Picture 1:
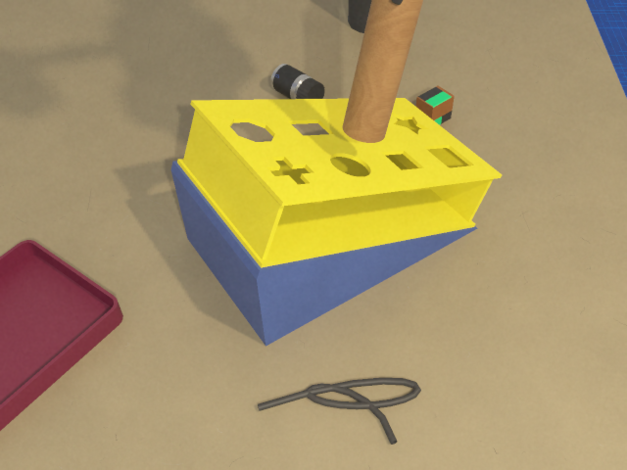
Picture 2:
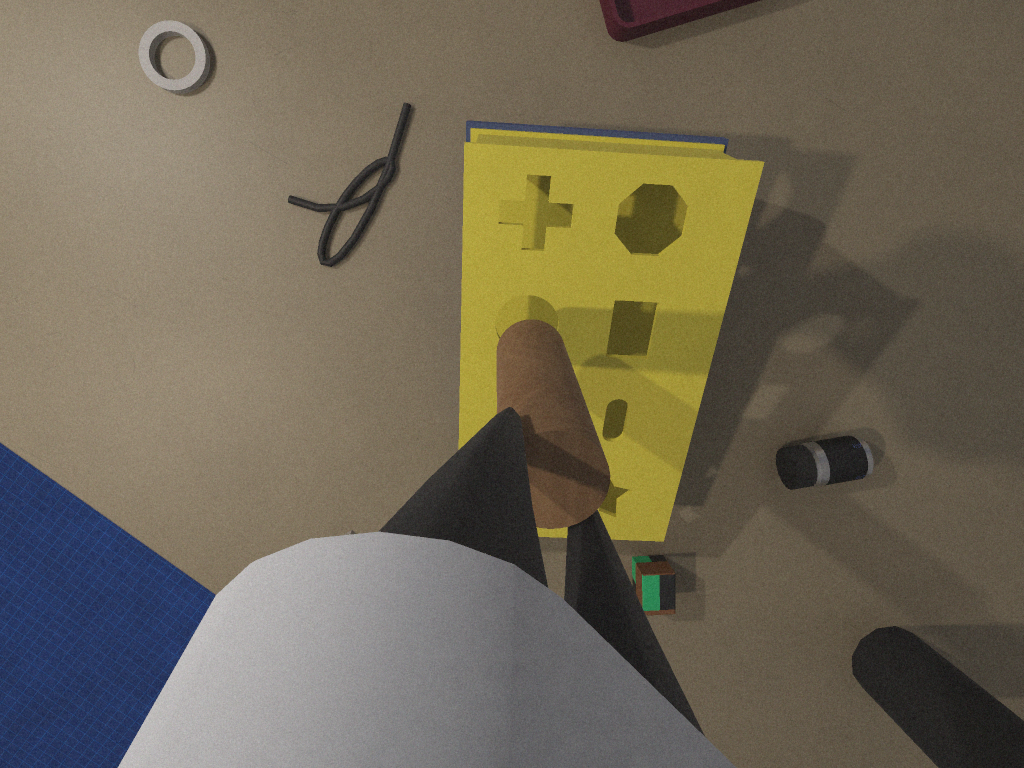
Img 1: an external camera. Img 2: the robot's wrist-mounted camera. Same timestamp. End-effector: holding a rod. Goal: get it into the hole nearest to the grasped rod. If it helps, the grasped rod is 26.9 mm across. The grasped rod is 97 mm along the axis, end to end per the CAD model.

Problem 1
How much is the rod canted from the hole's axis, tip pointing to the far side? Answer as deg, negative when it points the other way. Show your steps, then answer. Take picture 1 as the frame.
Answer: If it were straight, the rod would be seen about 66° from end-on
It's seen about 60° from end-on
Its rear end leans 66 - 60 = 6° to the near side, so its tip points to the far side
=> 6
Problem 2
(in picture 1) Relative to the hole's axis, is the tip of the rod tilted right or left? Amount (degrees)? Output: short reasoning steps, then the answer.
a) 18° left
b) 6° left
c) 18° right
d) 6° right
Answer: Tip at (363, 130)
50 mm back along its center line: (383, 55)
If it were straight, that would be at (393, 55)
The difference has a component of 9.2 px left
At about 1.75 px/mm, that's 9.2 / 1.75 = 5.3 mm
Its rear end leans asin(5.3 / 50) = 6° that way, so its tip points right
=> d
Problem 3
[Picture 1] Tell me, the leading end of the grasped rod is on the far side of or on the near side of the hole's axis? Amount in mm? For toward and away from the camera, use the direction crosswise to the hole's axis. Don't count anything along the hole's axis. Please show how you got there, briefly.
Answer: Picture 1: tip at (363, 130), hole at (350, 164)
Picture 2: tip at (530, 352), hole at (527, 324)
Let g be the gap along the axis, d the offset away from picture 1's camera, and s the offset to the right in picture 1
s ≈ 0.0 mm
In picture 1 it looks 22.2 mm out along the axis: 0.89 g + 0.45 d = 22.2
In picture 2 it looks 0.6 mm across the axis (right is positive): 0.56 d - 0.83 s = 0.6
Solving: g = 24.4 mm, d = 1.1 mm
=> 1.1 mm to the far side
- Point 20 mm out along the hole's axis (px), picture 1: (361, 137)
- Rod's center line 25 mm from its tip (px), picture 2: (534, 374)
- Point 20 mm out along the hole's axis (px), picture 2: (528, 345)
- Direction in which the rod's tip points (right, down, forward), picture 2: [-0.03, -0.37, 0.93]
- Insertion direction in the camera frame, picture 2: [-0.01, -0.50, 0.87]
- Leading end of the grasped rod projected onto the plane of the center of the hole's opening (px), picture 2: (528, 326)
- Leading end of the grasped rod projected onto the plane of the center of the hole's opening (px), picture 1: (350, 164)
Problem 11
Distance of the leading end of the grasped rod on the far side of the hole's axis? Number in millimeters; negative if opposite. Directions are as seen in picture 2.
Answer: 1.0
